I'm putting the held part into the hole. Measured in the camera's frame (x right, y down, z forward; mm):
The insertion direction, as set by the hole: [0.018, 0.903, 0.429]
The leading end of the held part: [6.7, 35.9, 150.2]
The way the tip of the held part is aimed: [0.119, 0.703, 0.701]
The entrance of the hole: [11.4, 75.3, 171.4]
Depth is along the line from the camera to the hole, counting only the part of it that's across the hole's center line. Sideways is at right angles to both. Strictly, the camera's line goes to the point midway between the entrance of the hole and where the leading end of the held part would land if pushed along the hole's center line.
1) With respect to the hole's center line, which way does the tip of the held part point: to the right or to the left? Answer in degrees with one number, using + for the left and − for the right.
-5

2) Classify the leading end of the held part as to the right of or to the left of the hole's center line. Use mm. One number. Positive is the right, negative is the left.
-4

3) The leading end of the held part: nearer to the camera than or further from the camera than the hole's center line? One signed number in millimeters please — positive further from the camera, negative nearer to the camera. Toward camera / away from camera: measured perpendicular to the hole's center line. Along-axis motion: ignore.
-3

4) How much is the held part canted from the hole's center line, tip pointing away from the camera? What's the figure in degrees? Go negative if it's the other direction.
20
